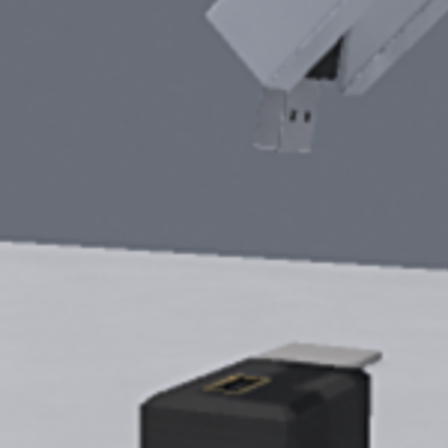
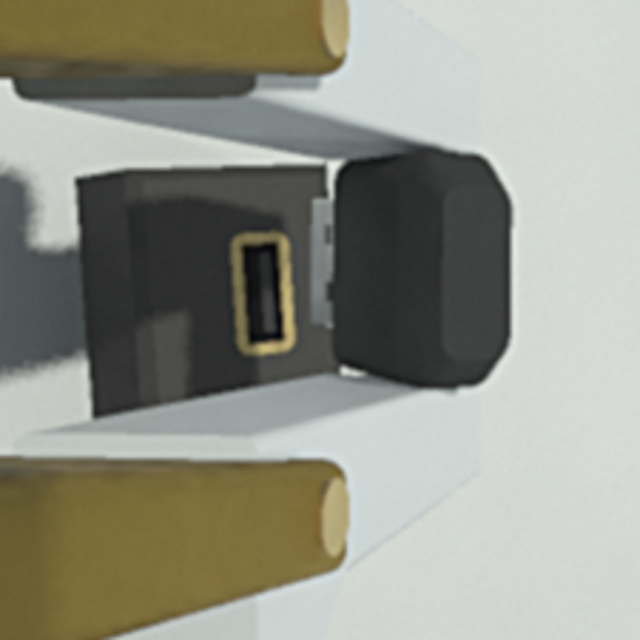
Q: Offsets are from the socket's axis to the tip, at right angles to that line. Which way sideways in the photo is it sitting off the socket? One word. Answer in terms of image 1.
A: right
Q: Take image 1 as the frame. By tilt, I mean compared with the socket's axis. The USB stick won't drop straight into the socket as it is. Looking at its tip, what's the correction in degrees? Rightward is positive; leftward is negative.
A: +7°
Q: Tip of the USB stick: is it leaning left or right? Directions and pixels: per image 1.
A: Left.
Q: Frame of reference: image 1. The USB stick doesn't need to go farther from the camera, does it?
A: Yes, it does.
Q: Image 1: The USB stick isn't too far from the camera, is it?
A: No, it isn't.
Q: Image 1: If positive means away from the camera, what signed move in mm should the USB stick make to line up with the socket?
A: +7.1 mm
